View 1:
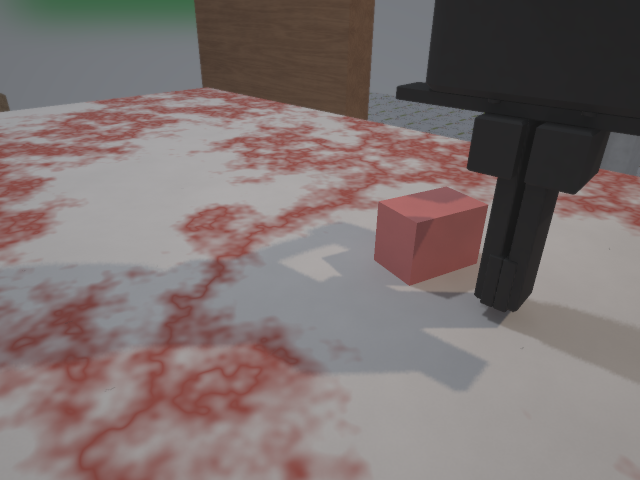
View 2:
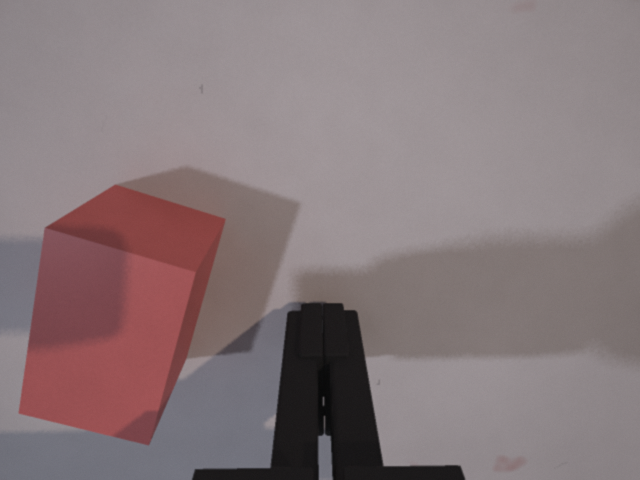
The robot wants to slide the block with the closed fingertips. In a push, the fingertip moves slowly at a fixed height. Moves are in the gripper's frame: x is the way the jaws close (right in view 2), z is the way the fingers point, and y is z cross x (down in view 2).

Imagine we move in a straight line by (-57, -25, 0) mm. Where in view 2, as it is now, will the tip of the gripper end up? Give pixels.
(113, 264)

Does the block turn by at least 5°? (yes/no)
yes
